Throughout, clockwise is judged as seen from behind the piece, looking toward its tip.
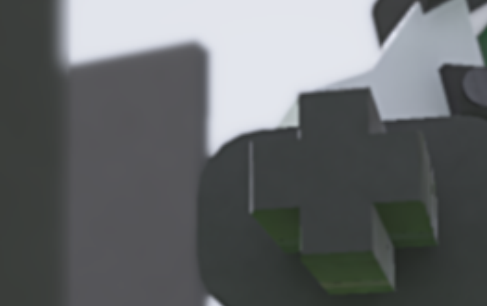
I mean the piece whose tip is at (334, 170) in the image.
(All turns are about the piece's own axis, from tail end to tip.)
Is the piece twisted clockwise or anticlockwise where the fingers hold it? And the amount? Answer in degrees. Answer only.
Anticlockwise, 11.9°
